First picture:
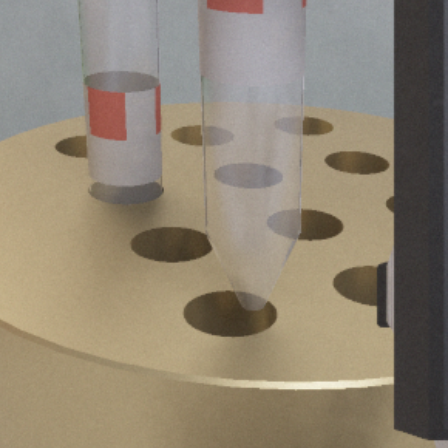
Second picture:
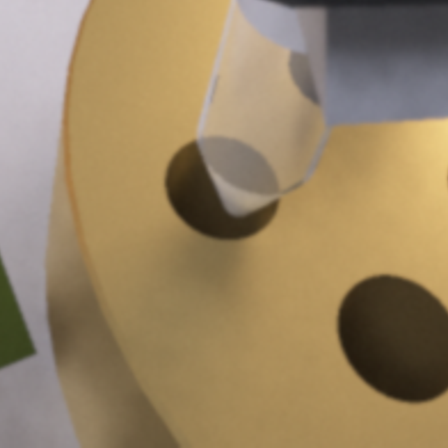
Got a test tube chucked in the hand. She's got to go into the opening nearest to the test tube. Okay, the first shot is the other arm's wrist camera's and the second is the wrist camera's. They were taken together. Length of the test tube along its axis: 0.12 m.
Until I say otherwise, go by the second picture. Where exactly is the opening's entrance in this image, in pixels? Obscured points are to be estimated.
[222, 186]

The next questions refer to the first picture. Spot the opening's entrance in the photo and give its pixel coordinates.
[230, 312]

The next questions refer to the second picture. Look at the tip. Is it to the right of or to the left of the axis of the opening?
right

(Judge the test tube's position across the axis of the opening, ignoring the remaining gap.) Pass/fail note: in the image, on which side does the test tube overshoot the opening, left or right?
Right

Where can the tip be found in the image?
[237, 203]

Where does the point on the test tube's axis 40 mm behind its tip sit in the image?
[279, 77]

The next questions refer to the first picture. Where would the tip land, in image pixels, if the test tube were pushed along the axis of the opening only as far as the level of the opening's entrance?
[252, 313]

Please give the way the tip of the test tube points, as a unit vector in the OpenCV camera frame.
[-0.04, 0.86, 0.50]

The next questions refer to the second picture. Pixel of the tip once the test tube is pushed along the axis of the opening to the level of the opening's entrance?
[235, 209]

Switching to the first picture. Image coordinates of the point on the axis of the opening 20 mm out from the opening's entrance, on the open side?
[232, 243]

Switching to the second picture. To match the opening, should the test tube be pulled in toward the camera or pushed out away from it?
Pushed out

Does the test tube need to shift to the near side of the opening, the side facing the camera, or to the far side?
far

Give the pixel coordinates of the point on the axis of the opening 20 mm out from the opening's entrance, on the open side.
[241, 130]

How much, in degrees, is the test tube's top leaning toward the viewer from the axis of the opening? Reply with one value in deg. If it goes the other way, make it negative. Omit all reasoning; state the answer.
-2

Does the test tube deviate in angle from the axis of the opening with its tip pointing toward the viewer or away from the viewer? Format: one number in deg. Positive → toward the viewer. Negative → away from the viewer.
2

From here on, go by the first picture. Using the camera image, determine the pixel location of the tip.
[253, 305]
